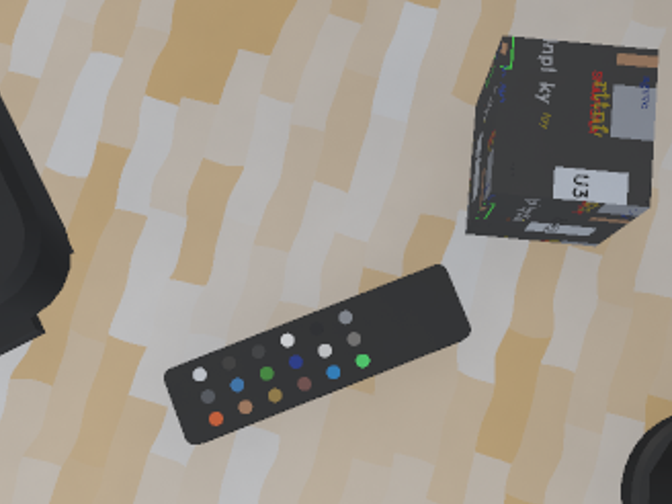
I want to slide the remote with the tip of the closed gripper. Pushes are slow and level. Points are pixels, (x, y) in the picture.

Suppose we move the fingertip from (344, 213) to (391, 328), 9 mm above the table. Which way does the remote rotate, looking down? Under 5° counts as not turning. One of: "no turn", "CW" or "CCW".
CW
